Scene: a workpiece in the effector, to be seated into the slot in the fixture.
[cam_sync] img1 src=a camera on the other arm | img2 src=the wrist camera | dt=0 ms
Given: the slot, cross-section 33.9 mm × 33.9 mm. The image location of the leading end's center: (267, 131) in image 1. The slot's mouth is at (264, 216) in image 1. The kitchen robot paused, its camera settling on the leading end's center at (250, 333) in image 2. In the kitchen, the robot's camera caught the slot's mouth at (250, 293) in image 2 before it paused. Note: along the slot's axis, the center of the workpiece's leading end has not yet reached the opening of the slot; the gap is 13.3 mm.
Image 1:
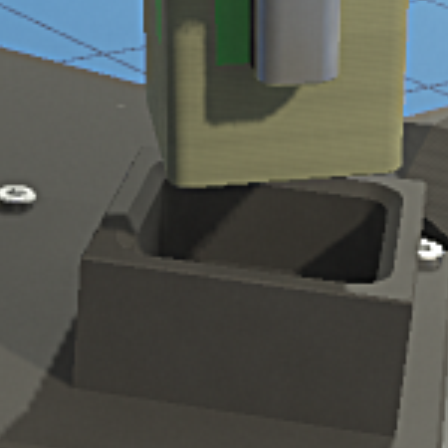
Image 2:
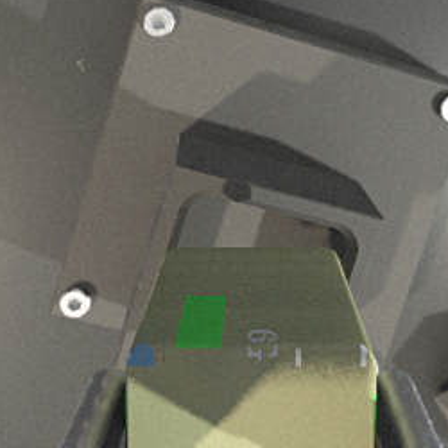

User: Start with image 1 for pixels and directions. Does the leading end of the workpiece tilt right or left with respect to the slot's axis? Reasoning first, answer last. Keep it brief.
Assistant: Leading end at (267, 131)
10 mm back along its center line: (268, 65)
If it were straight, that would be at (274, 63)
The difference has a component of 5.9 px left
At about 7.34 px/mm, that's 5.9 / 7.34 = 0.8 mm
Its rear end leans asin(0.8 / 10) = 5° that way, so its leading end points right
So: Right
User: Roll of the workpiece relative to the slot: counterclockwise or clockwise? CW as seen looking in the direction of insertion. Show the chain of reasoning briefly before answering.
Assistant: Across its leading end, its midline runs from (159, 139) to (375, 123)
Matched to the slot, that would run from (160, 124) to (378, 137)
So it's rolled about 17° counterclockwise
So: Counterclockwise
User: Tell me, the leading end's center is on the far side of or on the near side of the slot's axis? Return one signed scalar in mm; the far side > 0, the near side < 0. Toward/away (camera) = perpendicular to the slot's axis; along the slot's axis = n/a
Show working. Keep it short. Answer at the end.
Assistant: Image 1: leading end at (267, 131), slot at (264, 216)
Image 2: leading end at (250, 333), slot at (250, 293)
Let g be the gap along the axis, d the offset away from image 1's camera, and s the offset to the right in image 1
s ≈ -0.8 mm
In image 1 it looks 11.8 mm out along the axis: 0.92 g + 0.38 d = 11.8
In image 2 it looks -0.9 mm across the axis (right is positive): 0.94 d - 0.34 s = -0.9
Solving: g = 13.3 mm, d = -1.2 mm
So: -1.2
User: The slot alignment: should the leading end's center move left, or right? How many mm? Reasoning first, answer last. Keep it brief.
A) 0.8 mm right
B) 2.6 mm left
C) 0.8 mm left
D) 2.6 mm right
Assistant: Leading end at (267, 131), slot at (264, 216)
Gap along the axis ≈ 13.3 mm
Pushed straight in, it lands at (259, 219)
Its miss has a component of 5.4 px left
Scale that way ≈ 7.07 px/mm
Offset = 5.4 / 7.07 = 0.8 mm
So: A
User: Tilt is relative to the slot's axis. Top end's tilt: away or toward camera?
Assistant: toward
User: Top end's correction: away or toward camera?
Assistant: away
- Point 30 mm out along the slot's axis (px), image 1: (285, 14)
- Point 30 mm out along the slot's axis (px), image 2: (267, 415)
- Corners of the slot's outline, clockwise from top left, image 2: (193, 195), (353, 236), (303, 387), (145, 351)
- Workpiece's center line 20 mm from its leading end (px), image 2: (250, 415)
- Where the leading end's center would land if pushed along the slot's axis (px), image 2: (245, 289)
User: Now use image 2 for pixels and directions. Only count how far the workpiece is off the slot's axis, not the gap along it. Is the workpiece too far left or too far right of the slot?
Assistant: left
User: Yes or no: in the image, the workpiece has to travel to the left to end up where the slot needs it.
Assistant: No
